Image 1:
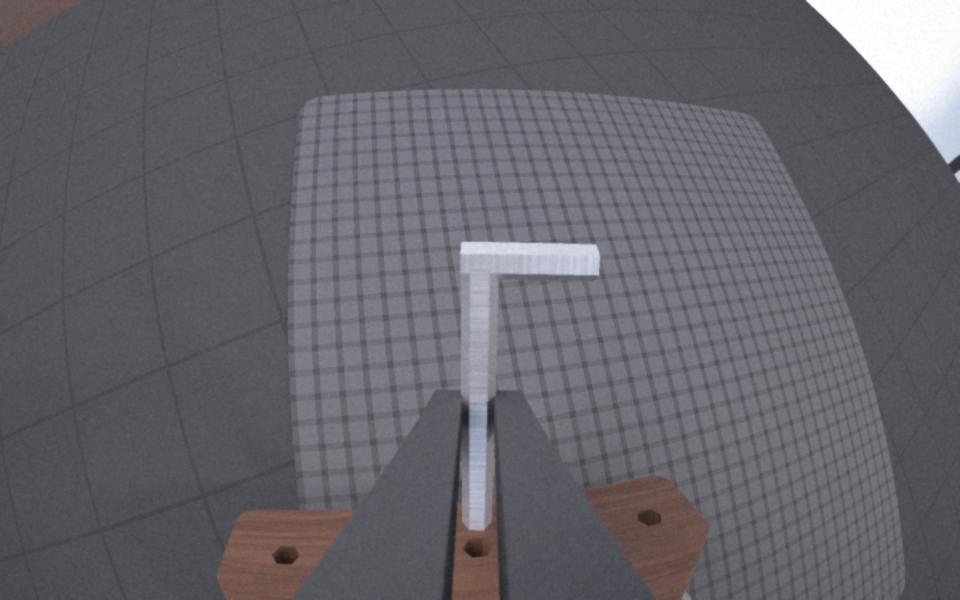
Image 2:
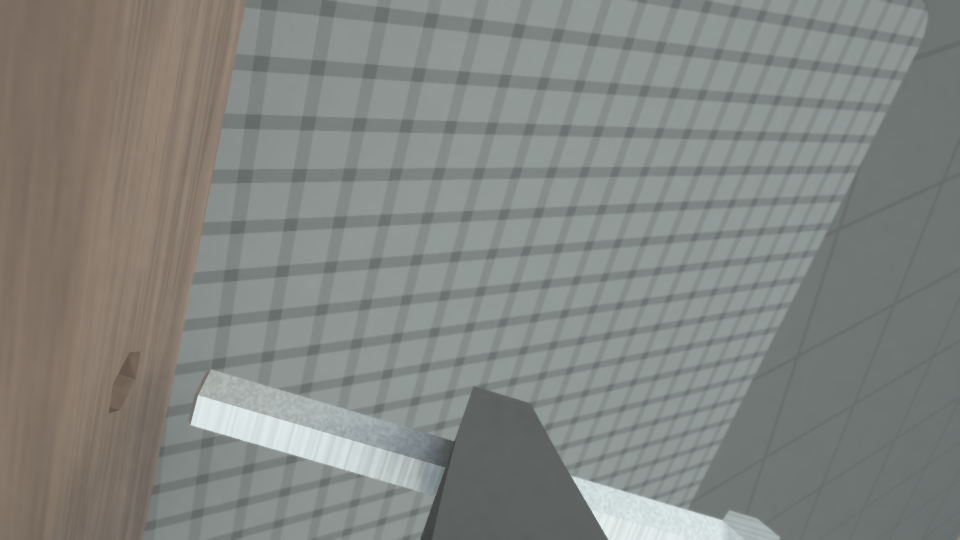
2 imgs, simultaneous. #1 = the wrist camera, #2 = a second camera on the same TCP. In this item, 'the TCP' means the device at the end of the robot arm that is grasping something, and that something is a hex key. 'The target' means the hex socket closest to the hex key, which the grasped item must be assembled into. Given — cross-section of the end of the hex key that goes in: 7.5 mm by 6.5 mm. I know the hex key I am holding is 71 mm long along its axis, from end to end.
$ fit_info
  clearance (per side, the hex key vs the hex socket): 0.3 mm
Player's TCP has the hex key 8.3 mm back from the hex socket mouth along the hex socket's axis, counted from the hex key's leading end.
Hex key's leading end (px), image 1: (476, 523)
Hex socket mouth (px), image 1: (477, 547)
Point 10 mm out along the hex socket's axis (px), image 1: (477, 521)
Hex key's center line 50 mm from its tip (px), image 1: (479, 342)
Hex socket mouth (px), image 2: (124, 381)
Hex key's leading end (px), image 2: (199, 397)
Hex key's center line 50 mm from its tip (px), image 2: (605, 515)
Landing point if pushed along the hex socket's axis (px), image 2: (128, 376)
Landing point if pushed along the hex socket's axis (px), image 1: (476, 545)

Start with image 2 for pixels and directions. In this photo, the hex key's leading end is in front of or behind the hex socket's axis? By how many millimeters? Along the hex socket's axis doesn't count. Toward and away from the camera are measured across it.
Behind, 1 mm

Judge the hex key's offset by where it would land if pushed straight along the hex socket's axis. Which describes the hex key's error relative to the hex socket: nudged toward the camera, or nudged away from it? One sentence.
It's nudged away from the camera.

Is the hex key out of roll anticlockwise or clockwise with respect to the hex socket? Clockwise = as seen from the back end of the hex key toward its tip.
Clockwise

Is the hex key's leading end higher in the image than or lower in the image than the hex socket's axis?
Higher

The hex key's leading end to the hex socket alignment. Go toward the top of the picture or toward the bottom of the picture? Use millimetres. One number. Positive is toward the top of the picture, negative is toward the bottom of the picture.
-1

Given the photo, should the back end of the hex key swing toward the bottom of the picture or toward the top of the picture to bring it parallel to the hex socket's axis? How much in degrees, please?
0 degrees
